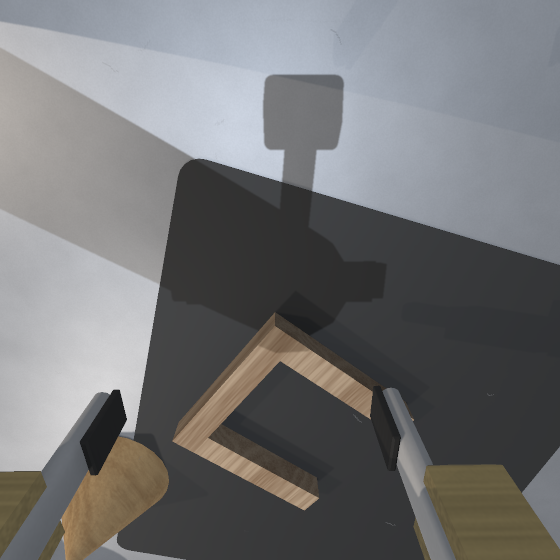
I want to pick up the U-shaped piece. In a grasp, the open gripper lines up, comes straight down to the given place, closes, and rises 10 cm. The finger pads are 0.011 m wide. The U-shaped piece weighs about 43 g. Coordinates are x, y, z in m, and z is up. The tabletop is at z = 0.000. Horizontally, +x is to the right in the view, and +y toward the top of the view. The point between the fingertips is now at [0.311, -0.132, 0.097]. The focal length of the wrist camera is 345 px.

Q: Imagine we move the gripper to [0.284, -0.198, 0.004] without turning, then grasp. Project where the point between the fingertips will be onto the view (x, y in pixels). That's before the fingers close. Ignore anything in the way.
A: [219, 378]

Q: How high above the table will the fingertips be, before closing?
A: 0.004 m

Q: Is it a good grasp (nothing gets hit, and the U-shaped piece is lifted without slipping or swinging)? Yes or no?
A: Yes
